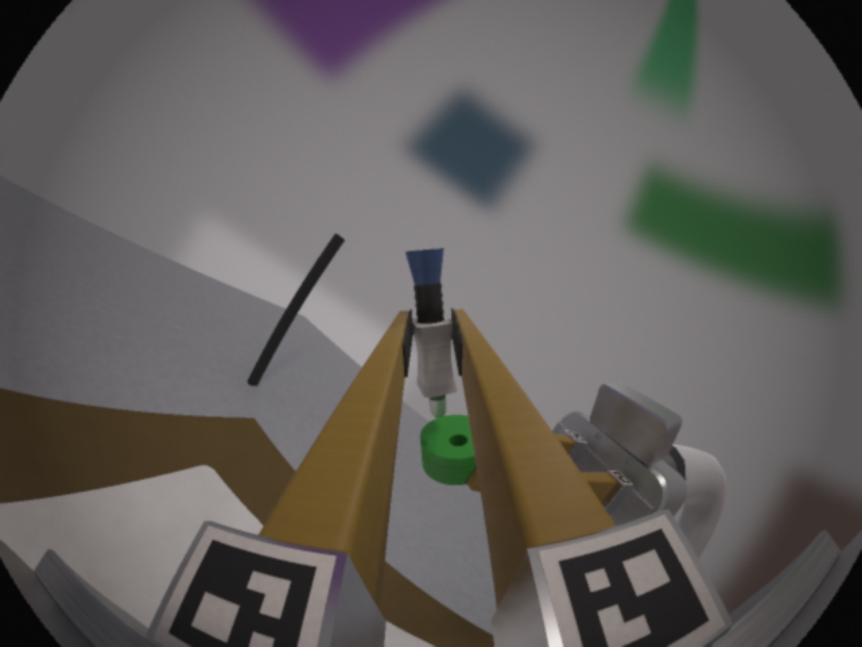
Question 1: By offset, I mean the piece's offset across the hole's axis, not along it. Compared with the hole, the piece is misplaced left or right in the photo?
Left
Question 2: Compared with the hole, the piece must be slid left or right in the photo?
Right
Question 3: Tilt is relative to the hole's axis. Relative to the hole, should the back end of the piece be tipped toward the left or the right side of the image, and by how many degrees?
Toward the right side, 2 degrees
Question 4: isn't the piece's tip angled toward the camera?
yes
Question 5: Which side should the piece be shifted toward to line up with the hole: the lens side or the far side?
the lens side
